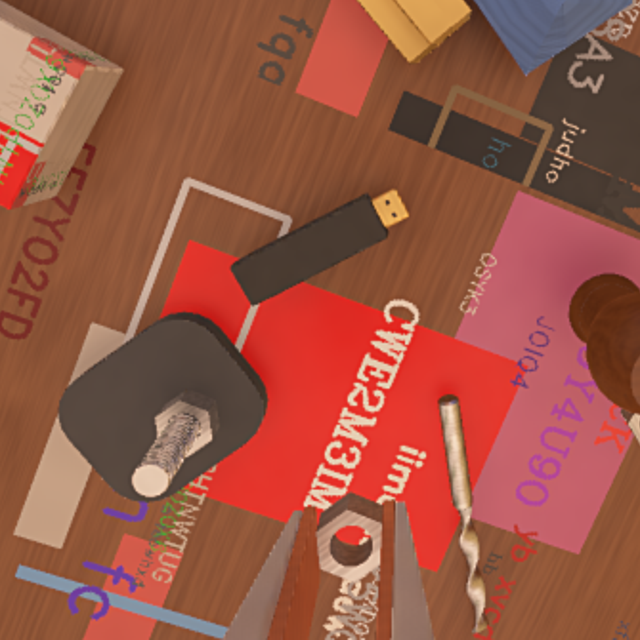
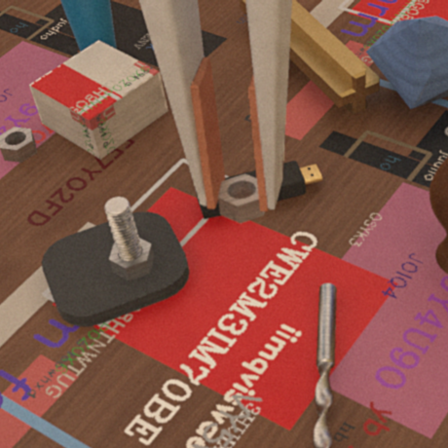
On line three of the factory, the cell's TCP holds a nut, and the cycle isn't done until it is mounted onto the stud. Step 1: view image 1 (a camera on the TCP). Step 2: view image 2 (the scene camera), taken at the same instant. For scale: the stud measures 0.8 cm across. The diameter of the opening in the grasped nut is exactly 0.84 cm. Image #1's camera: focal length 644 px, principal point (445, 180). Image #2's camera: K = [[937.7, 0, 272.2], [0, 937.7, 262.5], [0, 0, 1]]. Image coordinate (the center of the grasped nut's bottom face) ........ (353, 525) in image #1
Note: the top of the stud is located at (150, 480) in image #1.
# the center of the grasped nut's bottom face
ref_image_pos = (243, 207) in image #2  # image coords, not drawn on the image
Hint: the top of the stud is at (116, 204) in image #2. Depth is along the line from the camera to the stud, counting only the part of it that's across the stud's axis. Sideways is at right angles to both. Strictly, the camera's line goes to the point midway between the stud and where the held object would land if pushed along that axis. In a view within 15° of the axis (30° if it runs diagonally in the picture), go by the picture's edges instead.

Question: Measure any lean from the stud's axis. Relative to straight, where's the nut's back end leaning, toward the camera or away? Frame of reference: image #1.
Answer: It's leaning toward the camera.
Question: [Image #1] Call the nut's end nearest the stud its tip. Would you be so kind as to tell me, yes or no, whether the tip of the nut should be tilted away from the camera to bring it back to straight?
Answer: No
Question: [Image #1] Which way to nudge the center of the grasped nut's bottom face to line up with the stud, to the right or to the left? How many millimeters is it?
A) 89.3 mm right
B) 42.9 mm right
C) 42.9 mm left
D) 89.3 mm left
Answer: C
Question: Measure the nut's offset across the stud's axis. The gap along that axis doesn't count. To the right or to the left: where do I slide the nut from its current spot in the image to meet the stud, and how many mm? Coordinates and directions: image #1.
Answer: To the left, 42.9 mm
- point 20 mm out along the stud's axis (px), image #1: (108, 545)
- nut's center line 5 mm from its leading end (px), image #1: (351, 540)
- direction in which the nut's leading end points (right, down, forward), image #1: [-0.06, -0.06, 1.00]
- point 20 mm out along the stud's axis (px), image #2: (102, 157)
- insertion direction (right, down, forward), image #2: [0.08, 0.67, 0.74]
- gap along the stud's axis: 9.4 mm
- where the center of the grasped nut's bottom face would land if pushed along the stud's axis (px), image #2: (247, 229)
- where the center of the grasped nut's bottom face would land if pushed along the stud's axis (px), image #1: (356, 497)
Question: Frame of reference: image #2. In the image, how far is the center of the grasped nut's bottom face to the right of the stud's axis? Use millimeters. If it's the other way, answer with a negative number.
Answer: 37.5
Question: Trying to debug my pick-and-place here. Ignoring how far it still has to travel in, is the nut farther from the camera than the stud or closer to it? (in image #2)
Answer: Closer
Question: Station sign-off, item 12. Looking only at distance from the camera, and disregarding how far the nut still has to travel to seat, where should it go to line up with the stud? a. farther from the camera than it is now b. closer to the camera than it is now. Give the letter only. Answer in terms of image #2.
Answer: a
